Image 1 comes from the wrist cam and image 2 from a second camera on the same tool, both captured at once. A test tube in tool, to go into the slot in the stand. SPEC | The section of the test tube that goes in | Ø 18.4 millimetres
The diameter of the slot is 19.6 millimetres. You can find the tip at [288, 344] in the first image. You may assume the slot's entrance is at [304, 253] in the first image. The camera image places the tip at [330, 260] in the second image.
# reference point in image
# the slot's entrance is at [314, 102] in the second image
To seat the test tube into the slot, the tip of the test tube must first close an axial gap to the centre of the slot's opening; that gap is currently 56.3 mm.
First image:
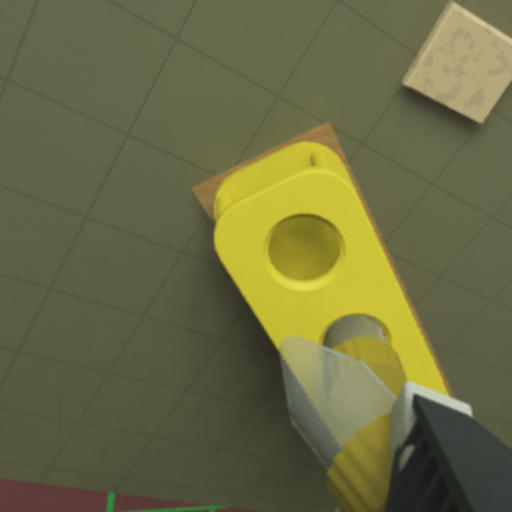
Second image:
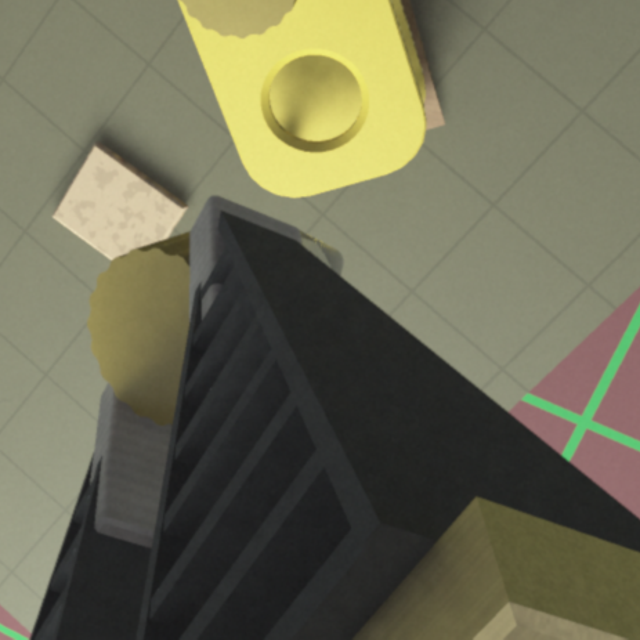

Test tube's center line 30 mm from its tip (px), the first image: [369, 441]
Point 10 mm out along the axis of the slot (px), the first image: [308, 269]
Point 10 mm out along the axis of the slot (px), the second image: [309, 118]
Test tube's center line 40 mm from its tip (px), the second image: [187, 325]
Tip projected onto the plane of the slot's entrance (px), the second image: [351, 135]
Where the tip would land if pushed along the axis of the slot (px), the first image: [271, 232]
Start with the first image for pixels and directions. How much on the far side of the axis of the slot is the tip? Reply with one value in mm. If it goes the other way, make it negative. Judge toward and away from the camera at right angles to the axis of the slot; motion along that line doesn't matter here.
-7.4
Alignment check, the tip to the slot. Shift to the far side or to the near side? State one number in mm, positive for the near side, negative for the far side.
-7.4
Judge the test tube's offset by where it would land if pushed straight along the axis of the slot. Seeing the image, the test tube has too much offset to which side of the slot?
The left
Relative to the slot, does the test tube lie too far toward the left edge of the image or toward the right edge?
It lies too far toward the left edge.
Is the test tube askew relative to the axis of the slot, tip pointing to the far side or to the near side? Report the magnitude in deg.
Near side, 15°
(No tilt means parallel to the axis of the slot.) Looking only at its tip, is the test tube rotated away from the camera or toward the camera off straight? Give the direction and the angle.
Toward the camera, 15°
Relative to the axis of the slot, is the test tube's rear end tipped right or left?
Right
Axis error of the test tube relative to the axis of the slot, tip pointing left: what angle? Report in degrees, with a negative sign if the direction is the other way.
+23
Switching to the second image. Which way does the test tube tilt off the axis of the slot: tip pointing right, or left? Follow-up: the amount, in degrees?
Right, 25°
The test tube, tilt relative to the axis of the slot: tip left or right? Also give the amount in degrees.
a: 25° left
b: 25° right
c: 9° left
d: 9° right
b
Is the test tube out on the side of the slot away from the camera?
Yes
